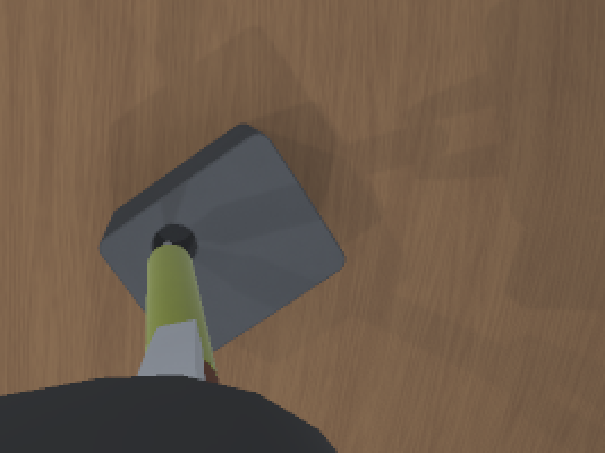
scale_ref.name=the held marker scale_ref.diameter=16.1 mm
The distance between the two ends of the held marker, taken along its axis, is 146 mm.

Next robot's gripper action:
Move the held marker 0.30 cm to the right and 0.23 cm toward the bottom of the picture. Then slide it straight in.
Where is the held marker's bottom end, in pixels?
[167, 242]
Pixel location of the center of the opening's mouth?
[174, 246]
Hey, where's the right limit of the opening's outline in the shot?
[196, 247]
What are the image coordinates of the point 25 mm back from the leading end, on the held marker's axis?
[169, 258]
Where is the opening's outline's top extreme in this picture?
[175, 224]
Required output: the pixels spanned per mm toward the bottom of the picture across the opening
2.4
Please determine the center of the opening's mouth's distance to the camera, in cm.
27.1 cm
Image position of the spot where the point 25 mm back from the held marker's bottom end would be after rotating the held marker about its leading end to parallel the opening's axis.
[166, 259]
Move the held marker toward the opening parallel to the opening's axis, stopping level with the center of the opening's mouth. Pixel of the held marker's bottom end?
[167, 240]
